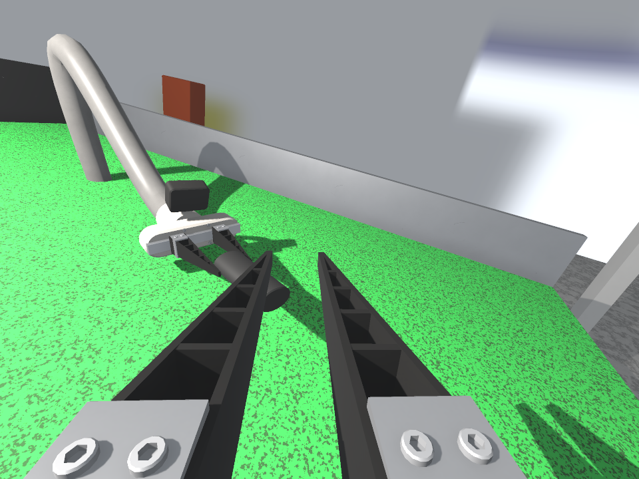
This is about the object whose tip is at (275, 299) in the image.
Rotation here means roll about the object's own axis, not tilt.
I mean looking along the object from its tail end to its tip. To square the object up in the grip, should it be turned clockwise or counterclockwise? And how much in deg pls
clockwise, 4°
